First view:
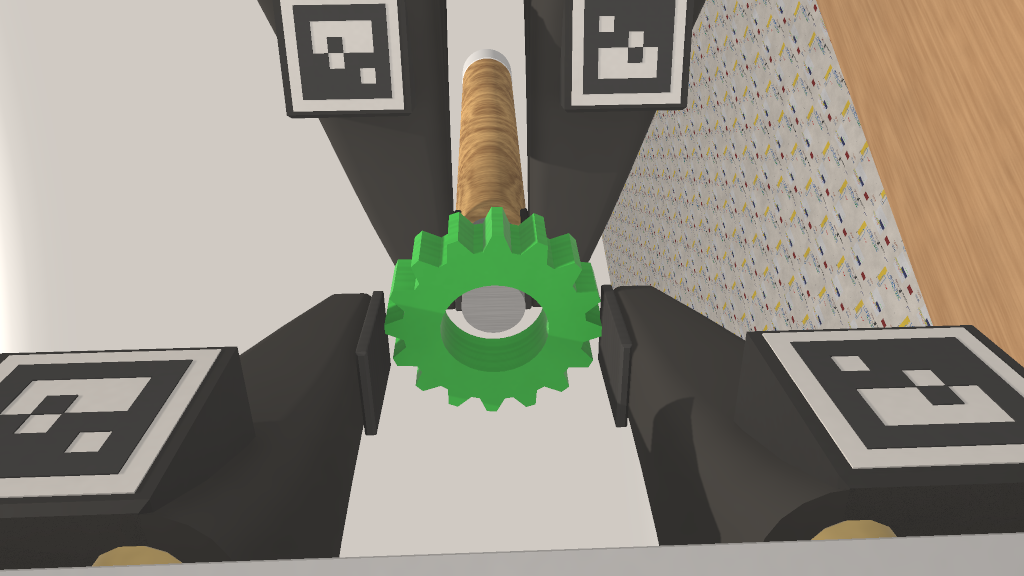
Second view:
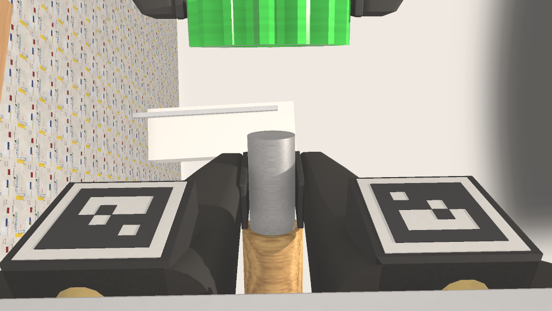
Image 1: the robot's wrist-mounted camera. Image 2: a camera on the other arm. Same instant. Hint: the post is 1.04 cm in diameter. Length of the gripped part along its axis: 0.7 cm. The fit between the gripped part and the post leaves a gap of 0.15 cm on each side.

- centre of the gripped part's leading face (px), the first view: (493, 298)
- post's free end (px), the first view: (493, 307)
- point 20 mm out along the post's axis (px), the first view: (495, 389)
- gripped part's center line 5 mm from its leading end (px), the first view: (494, 320)
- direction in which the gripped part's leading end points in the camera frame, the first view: [-0.04, -0.56, 0.83]
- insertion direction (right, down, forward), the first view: [-0.04, -0.56, 0.83]
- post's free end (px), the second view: (271, 134)
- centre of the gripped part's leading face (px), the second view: (269, 46)
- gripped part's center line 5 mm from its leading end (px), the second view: (269, 15)
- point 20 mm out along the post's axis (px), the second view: (269, 38)
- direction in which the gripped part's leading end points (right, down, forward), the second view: [0.01, 0.97, 0.24]
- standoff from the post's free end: 18 mm
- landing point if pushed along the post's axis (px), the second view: (271, 150)
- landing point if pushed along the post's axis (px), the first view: (491, 229)

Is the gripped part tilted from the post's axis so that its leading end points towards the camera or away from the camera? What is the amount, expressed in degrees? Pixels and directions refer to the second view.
0 deg

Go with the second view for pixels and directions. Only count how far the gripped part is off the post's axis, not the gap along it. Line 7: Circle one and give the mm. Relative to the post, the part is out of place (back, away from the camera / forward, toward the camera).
Forward, toward the camera, 14 mm

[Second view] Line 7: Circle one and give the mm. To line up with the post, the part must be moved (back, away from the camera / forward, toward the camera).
Back, away from the camera, 14 mm

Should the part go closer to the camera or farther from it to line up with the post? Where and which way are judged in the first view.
Farther

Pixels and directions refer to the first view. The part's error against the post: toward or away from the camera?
Toward
